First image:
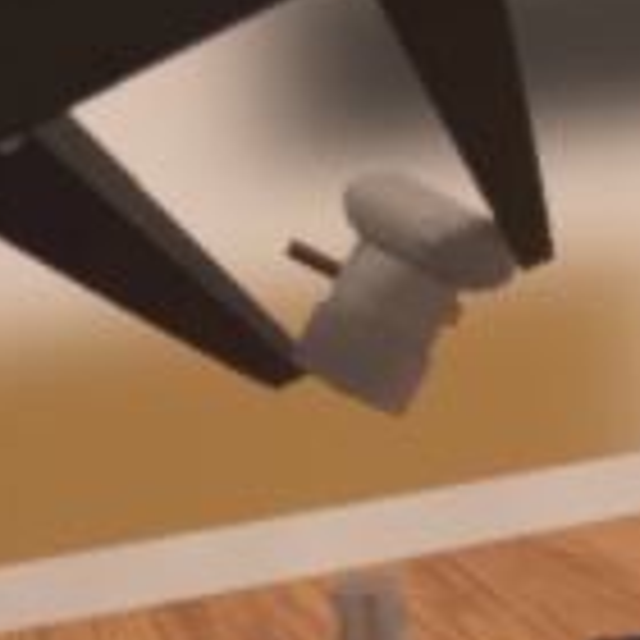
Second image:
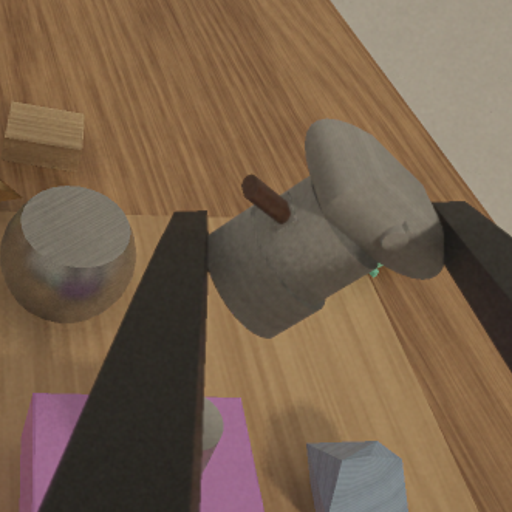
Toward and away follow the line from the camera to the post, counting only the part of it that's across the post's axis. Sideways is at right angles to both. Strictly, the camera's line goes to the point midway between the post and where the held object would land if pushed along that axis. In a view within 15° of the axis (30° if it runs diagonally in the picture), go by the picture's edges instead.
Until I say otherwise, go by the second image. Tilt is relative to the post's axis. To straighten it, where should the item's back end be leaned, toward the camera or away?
It should be leaned toward the camera.
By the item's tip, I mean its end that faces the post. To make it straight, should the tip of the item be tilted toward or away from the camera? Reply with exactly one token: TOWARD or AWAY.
AWAY
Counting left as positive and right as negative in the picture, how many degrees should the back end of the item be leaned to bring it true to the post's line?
30°
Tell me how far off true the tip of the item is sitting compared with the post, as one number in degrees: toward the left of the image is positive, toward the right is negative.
30°
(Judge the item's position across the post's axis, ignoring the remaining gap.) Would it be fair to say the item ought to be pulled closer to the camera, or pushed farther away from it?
pulled
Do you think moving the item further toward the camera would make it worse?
No
